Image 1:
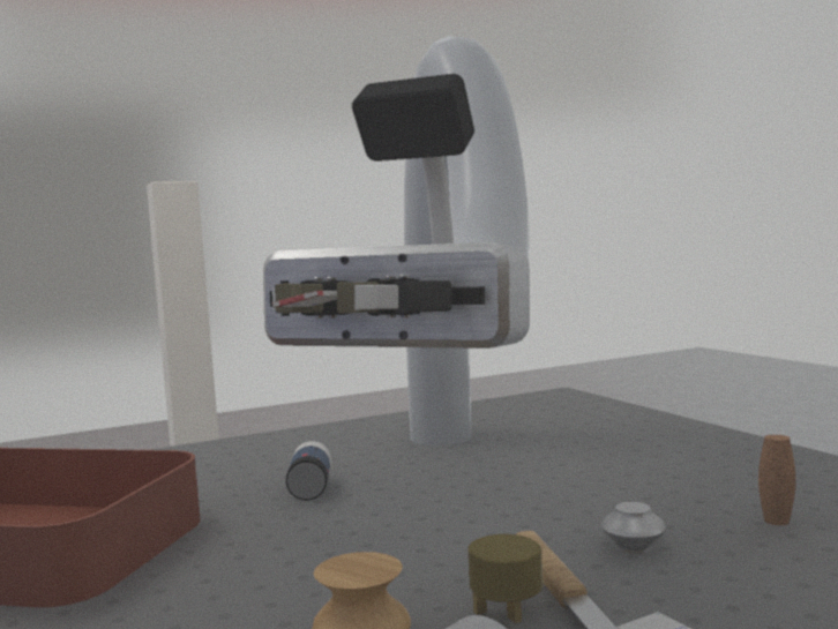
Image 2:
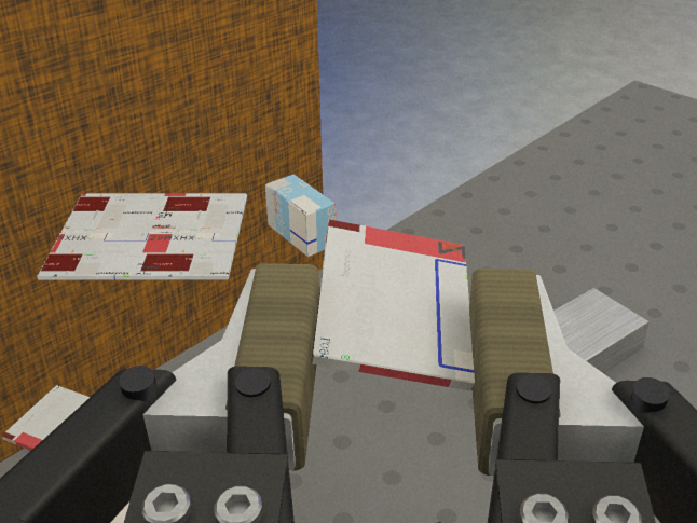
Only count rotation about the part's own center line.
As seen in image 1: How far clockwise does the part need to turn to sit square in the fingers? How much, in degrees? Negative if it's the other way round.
12
